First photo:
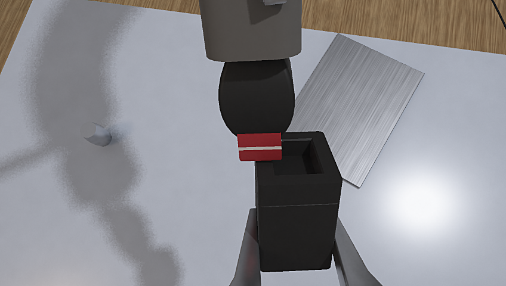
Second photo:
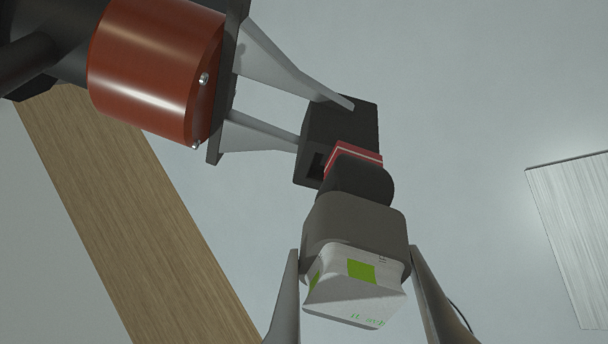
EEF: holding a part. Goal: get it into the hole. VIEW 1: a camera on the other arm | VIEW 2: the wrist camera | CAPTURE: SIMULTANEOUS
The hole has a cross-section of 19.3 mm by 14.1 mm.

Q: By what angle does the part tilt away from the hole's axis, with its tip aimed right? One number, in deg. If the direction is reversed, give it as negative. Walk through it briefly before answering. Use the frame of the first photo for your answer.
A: Tip at (261, 145)
30 mm back along its center line: (255, 55)
If it were straight, that would be at (260, 55)
The difference has a component of 4.8 px left
At about 3.55 px/mm, that's 4.8 / 3.55 = 1.4 mm
Its tail end leans asin(1.4 / 30) = 3° that way, so its tip points right
Answer: 3
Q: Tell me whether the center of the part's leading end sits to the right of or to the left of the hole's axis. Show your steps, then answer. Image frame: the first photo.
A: Tip at (261, 145), hole at (294, 155)
Gap along the axis ≈ 1.4 mm
Pushed straight in, it lands at (261, 149)
Its miss has a component of 32.7 px left
Scale that way ≈ 3.11 px/mm
Offset = 32.7 / 3.11 = 10.5 mm
Answer: left
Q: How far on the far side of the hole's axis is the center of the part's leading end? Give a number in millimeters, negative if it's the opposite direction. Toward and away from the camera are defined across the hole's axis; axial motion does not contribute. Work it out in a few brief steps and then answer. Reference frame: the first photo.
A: The first photo: tip at (261, 145), hole at (294, 155)
The second photo: tip at (353, 159), hole at (334, 172)
Let g be the gap along the axis, d the offset away from the first photo's camera, and s the offset to the right in the first photo
s ≈ -10.5 mm
In the first photo it looks 2.6 mm out along the axis: 0.83 g + 0.55 d + 0.03 s = 2.6
In the second photo it looks 6.7 mm across the axis (right is positive): 0.93 d - 0.36 s = 6.7
Solving: g = 1.4 mm, d = 3.1 mm
Answer: 3.1
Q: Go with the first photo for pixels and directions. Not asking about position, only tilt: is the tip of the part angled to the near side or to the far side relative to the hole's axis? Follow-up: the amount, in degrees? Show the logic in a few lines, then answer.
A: If it were straight, the part would be seen about 58° from end-on
It's seen about 58° from end-on
Its tail end leans 58 - 58 = 0°
Answer: 0 degrees
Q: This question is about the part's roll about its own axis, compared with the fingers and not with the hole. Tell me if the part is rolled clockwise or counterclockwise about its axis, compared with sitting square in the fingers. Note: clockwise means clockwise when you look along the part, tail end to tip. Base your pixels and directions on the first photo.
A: clockwise
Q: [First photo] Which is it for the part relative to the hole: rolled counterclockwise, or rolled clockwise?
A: clockwise
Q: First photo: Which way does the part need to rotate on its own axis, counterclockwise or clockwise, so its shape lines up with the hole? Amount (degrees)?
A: 5 degrees counterclockwise
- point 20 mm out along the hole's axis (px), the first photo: (296, 97)
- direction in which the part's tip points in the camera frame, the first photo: [0.07, 0.85, 0.53]
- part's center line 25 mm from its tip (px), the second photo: (353, 206)
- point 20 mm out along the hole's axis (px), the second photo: (332, 209)
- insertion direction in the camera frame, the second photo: [0.10, -0.68, 0.72]
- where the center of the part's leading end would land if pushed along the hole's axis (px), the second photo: (353, 156)
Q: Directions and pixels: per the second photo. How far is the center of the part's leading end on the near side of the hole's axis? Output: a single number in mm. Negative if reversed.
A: 8.5
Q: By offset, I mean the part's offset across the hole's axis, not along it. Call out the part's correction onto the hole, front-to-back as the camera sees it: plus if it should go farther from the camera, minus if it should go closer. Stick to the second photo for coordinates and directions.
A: +8.5 mm
